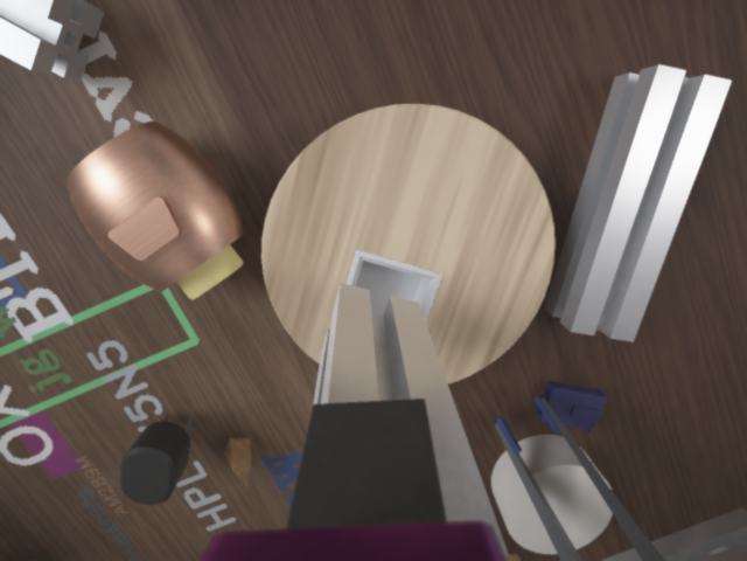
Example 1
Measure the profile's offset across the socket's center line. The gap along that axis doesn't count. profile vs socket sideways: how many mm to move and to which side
8.5 mm, right

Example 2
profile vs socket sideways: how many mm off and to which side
8.5 mm, left

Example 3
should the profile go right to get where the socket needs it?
yes

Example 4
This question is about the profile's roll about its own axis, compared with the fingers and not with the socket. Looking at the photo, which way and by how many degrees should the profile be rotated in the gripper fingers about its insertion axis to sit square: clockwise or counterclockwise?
counterclockwise, 19°

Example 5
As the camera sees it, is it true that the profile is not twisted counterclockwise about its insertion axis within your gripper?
Yes

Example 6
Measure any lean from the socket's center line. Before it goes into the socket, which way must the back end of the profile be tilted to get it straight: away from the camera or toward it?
The back end must be tilted 2° toward the camera.
